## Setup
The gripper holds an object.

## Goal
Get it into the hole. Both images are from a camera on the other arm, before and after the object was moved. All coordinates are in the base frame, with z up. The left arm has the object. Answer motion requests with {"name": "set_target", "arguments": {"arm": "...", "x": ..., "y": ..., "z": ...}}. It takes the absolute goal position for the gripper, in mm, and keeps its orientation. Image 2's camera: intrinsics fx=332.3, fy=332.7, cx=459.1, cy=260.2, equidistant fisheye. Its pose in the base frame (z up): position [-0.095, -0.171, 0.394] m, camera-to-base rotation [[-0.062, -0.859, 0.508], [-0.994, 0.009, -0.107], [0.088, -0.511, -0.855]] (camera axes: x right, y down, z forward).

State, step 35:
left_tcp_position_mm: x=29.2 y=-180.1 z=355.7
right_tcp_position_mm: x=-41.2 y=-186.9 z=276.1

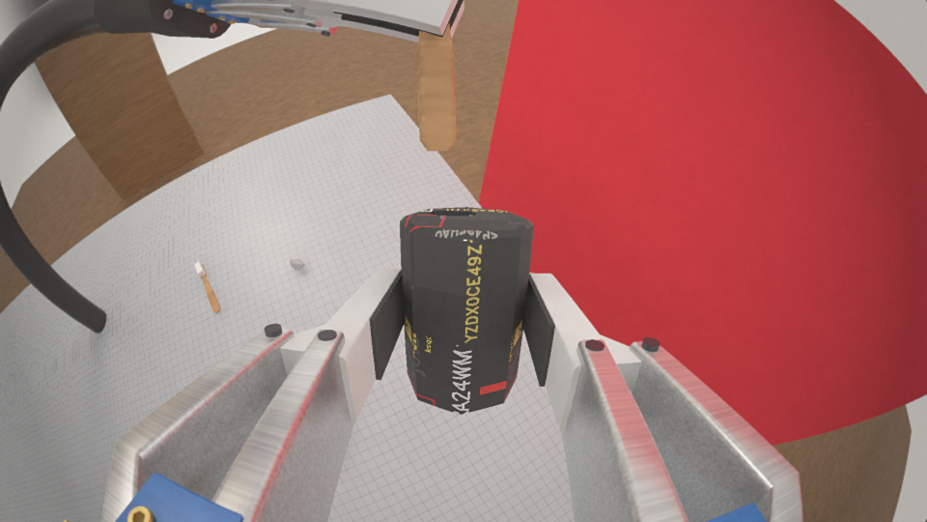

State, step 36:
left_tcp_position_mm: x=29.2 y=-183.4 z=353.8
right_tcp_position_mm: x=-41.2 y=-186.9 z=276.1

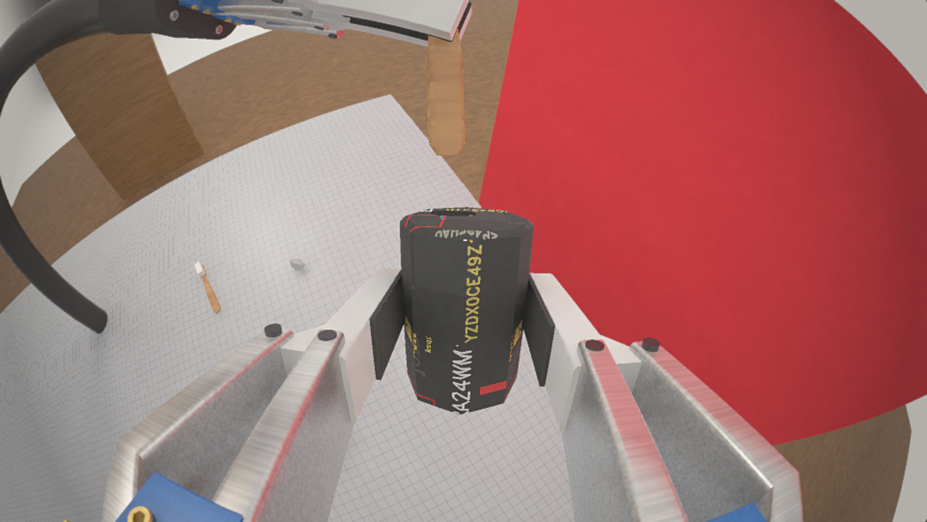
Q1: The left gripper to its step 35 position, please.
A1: {"name": "set_target", "arguments": {"arm": "left", "x": 29.2, "y": -180.1, "z": 355.7}}

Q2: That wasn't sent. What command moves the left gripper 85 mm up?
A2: {"name": "set_target", "arguments": {"arm": "left", "x": 29.2, "y": -183.4, "z": 438.8}}
